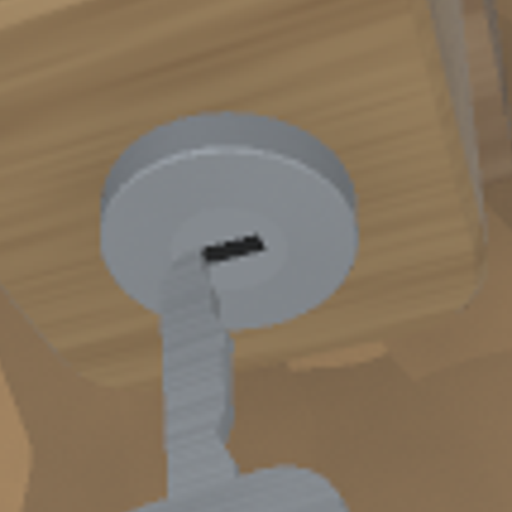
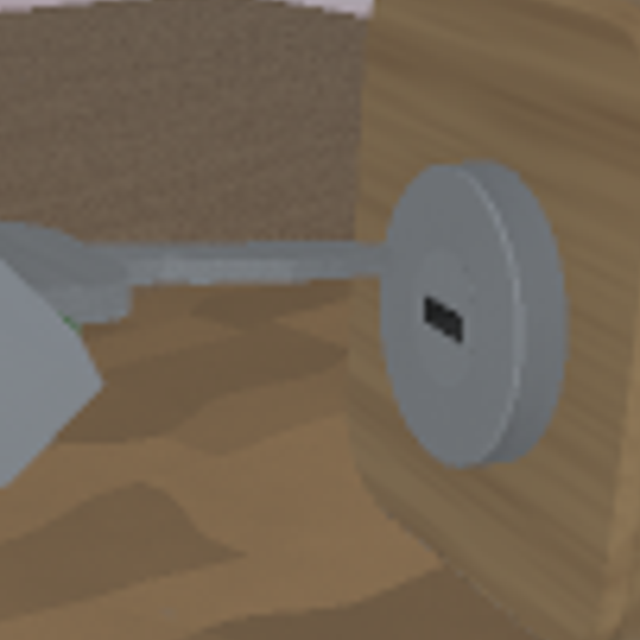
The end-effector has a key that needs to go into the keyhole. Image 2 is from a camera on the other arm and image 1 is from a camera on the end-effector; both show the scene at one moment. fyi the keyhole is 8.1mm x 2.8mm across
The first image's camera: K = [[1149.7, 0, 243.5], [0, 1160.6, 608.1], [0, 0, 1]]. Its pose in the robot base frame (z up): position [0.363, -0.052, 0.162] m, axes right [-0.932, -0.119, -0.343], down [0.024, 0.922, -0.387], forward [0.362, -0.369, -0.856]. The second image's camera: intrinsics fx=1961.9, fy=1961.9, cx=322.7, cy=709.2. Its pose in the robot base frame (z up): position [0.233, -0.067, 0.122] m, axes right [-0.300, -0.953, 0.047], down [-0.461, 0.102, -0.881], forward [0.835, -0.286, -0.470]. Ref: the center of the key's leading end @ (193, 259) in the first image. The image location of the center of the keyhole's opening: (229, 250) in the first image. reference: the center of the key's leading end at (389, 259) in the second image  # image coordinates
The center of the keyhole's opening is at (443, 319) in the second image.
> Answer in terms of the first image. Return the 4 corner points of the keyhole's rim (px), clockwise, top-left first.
(192, 250), (257, 233), (265, 249), (201, 266)
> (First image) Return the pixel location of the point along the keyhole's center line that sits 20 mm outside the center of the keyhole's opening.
(228, 395)
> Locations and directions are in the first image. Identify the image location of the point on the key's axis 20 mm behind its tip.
(202, 399)
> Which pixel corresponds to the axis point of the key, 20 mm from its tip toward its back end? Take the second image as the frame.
(211, 264)
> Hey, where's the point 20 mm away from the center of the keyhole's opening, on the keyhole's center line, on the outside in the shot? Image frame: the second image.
(260, 335)
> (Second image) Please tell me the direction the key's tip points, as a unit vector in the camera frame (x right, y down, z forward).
[0.85, -0.14, 0.50]
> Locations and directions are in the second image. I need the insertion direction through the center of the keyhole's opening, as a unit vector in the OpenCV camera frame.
[0.91, -0.16, 0.39]
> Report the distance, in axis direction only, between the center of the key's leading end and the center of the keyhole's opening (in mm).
5.6
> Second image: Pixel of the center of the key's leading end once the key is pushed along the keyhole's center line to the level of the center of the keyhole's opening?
(439, 255)
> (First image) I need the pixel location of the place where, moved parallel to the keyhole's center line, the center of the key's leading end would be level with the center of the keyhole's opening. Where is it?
(194, 219)
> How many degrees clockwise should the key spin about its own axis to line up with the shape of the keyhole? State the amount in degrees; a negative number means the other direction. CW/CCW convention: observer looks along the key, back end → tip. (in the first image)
2
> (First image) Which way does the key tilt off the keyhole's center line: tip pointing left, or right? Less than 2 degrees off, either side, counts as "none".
Left
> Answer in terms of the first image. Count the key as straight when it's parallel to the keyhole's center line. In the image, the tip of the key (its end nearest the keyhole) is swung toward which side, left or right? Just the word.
left
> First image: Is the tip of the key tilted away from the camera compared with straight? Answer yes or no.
yes
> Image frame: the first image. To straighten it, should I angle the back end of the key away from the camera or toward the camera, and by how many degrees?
Away from the camera, 6 degrees
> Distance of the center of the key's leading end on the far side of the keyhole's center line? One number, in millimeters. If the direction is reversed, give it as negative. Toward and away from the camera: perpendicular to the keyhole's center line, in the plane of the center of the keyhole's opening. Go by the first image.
-4.8
